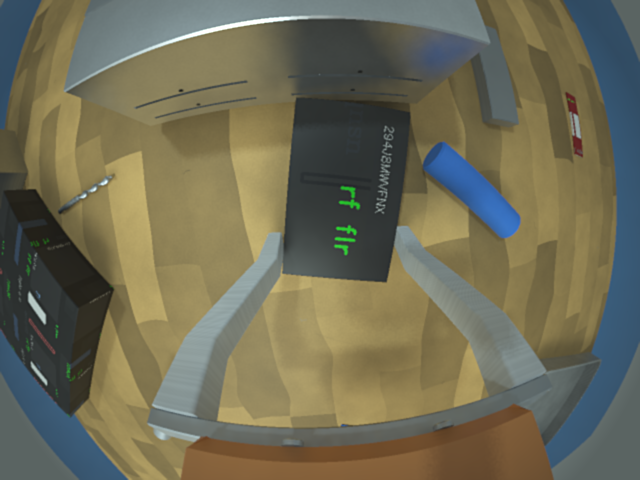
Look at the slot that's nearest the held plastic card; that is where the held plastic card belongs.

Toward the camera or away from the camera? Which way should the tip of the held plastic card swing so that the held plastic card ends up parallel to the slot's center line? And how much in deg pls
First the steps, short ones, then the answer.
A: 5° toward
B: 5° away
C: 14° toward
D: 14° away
If it were straight, the held plastic card would be seen about 69° from end-on
It's seen about 74° from end-on
Its tail end leans 74 - 69 = 5° away from the camera, so its tip points toward the camera
So: B

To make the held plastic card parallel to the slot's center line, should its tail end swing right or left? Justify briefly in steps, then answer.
Tip at [354, 102]
50 mm back along its center line: [343, 207]
If it were straight, that would be at [361, 209]
The difference has a component of 17.5 px left
At about 2.18 px/mm, that's 17.5 / 2.18 = 8.0 mm
Its tail end leans asin(8.0 / 50) = 9° that way, so its tip points right
So: right

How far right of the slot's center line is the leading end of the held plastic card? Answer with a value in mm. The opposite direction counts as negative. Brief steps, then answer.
Tip at [354, 102], slot at [351, 92]
Gap along the axis ≈ 5.1 mm
Pushed straight in, it lands at [353, 93]
Its miss has a component of 2.5 px right
Scale that way ≈ 2.16 px/mm
Offset = 2.5 / 2.16 = 1.2 mm
So: 1.2

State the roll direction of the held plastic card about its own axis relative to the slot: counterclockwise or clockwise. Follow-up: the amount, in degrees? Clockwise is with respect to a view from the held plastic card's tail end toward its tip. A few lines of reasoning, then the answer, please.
Across its tip, its midline runs from [299, 97] to [407, 111]
Matched to the slot, that would run from [299, 96] to [407, 112]
So it's rolled about 2° counterclockwise
So: counterclockwise, 2°

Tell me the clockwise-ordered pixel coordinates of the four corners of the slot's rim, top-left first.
[291, 93], [407, 95], [406, 96], [292, 95]

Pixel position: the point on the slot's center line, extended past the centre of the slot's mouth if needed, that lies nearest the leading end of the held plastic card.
[352, 102]

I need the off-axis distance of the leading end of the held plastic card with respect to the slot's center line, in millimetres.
1.3 mm
